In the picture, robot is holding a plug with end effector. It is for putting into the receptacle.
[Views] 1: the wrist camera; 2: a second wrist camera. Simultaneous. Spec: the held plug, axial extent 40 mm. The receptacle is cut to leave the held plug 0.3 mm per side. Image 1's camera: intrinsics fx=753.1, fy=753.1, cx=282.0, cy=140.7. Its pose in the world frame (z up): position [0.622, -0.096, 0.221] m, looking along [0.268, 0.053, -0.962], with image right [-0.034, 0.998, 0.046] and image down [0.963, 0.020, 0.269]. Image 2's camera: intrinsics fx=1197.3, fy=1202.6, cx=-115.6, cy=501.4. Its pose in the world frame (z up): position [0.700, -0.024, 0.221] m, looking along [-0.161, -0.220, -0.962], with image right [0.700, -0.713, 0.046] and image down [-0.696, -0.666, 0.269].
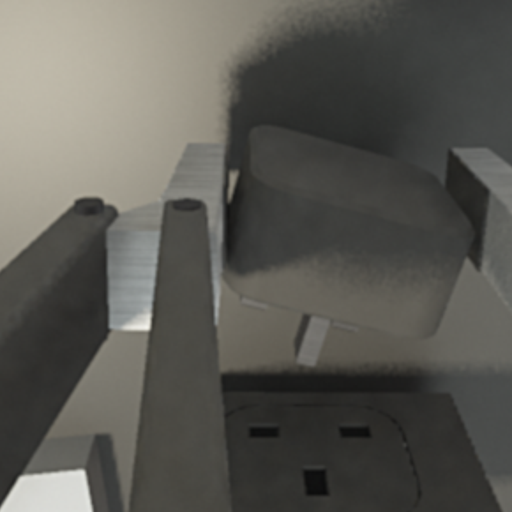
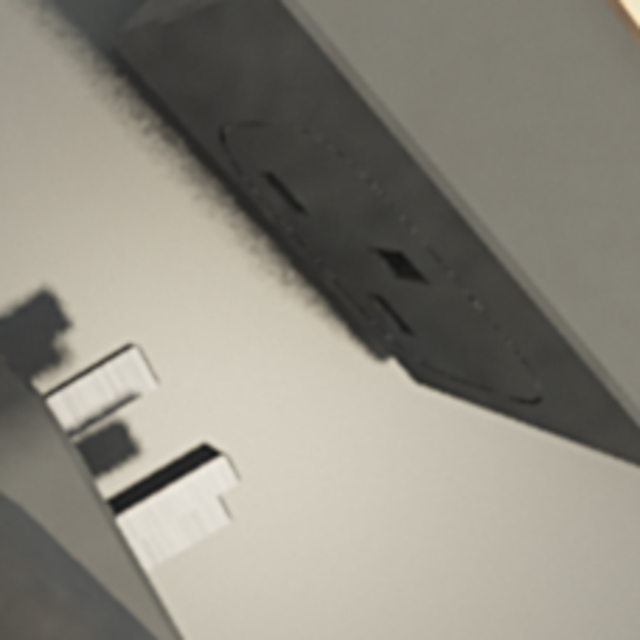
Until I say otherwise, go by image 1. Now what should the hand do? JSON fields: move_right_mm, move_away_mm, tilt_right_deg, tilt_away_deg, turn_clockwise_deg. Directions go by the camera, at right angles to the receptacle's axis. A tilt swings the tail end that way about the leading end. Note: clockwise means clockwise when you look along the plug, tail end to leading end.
{"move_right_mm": 4.0, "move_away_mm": -2.2, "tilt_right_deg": -15, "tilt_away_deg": -1, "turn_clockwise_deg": 0}
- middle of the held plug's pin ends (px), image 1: (300, 336)
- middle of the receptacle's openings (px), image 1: (312, 457)
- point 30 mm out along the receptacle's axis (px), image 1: (318, 340)
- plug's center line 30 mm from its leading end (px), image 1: (342, 215)
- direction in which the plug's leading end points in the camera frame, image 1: [-0.28, 0.92, 0.26]
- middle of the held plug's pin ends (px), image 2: (205, 446)
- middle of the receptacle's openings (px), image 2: (370, 260)
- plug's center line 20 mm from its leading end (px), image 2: (70, 525)
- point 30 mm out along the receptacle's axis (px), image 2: (188, 434)
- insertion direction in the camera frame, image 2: [0.70, -0.70, -0.16]
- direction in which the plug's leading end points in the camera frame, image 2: [0.86, -0.51, -0.09]
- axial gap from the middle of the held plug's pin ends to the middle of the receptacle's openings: 2.93 cm
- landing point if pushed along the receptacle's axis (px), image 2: (379, 280)
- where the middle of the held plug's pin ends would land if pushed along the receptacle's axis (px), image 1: (295, 450)
